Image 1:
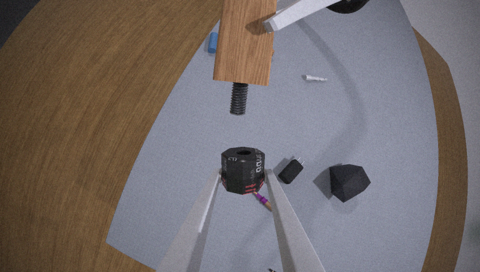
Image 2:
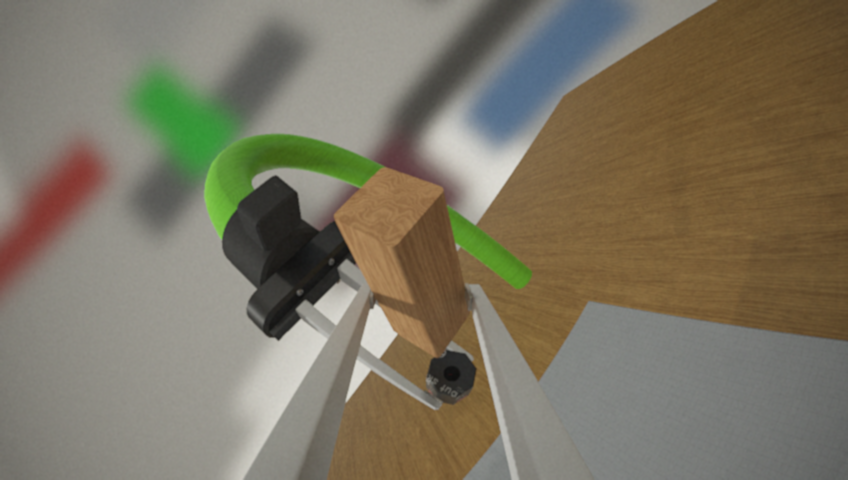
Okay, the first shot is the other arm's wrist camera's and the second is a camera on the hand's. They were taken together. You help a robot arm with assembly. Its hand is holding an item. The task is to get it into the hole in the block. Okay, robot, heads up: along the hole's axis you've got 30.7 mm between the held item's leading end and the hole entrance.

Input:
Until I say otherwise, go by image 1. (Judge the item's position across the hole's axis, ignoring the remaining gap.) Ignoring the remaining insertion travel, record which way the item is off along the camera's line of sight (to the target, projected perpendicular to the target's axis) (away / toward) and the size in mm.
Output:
Toward, 15.9 mm

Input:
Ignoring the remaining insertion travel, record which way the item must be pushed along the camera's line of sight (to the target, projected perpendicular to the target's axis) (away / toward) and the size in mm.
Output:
Away, 15.9 mm

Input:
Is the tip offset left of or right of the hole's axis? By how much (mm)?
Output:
Left, 4.5 mm

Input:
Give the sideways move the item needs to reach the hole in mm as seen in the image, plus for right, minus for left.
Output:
+4.5 mm

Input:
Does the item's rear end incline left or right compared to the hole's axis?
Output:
Right

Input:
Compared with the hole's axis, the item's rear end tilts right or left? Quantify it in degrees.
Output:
Right, 6.1 degrees

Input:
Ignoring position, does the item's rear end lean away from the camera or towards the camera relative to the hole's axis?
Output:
Towards
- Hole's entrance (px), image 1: (243, 152)
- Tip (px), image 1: (237, 113)
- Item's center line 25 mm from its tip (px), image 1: (241, 72)
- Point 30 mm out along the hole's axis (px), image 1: (244, 111)
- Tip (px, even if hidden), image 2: (436, 336)
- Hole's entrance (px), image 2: (452, 373)
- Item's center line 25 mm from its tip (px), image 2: (429, 317)
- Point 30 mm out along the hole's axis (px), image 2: (456, 358)
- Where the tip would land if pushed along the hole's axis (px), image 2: (434, 354)
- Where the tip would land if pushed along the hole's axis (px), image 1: (237, 160)

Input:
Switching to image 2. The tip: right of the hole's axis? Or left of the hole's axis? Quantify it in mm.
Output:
Left, 12.9 mm

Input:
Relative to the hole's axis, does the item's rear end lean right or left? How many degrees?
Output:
Left, 10.3 degrees

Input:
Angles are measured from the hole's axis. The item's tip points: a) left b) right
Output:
b

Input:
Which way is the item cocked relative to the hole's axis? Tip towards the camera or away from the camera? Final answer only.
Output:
Away
